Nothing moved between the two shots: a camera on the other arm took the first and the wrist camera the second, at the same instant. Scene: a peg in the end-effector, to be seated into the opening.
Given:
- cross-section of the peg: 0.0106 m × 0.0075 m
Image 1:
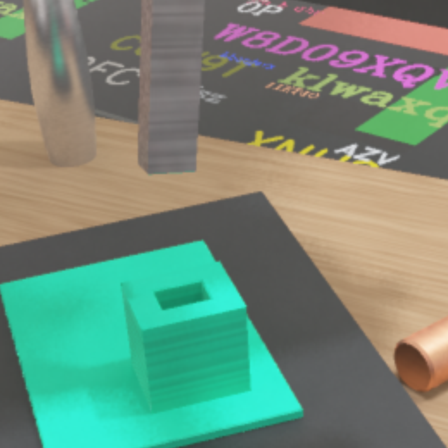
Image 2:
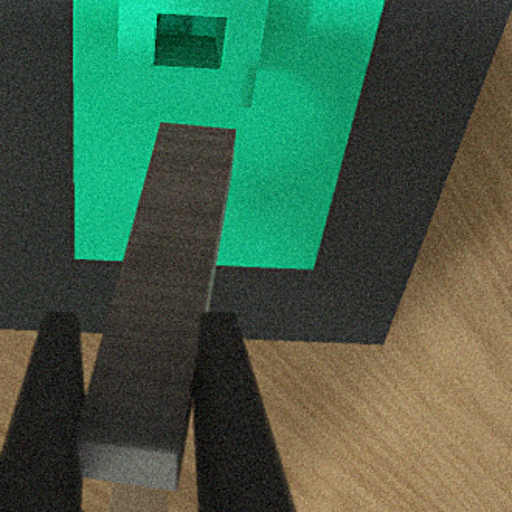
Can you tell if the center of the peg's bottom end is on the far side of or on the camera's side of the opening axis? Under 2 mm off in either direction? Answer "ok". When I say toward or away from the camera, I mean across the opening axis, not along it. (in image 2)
far side

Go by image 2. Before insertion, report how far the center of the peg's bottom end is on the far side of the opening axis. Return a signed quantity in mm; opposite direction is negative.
2.9

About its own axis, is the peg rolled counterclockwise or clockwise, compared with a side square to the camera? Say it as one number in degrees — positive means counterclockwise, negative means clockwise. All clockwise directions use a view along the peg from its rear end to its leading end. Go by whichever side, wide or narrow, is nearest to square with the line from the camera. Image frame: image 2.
8

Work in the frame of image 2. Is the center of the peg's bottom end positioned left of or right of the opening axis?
left

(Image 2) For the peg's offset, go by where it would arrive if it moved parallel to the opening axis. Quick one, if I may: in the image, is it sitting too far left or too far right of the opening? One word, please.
left

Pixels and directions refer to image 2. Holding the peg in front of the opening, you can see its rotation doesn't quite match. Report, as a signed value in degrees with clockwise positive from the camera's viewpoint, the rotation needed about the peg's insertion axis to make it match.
+3 degrees

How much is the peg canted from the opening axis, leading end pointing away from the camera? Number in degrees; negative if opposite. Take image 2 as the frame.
-6

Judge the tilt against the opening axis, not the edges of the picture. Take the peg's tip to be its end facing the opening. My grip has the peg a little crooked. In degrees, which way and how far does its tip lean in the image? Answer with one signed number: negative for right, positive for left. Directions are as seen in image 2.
-11°

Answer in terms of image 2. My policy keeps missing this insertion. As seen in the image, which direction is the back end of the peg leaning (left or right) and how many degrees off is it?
Left, 11 degrees
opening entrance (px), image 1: [181, 294]
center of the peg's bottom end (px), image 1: [166, 168]
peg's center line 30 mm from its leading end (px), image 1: [172, 19]
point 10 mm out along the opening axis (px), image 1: [178, 256]
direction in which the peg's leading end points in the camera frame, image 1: [-0.03, 0.87, 0.49]
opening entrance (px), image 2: [189, 42]
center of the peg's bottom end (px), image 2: [197, 148]
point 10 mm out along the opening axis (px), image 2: [192, 68]
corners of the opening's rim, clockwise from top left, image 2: [157, 14], [227, 18], [220, 70], [153, 66]
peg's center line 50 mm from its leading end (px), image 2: [134, 433]
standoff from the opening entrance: 29.7 mm
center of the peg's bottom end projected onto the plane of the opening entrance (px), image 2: [187, 61]
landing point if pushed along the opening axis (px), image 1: [178, 287]

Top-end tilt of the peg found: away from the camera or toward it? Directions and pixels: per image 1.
The top end is tilted 10° away from the camera.
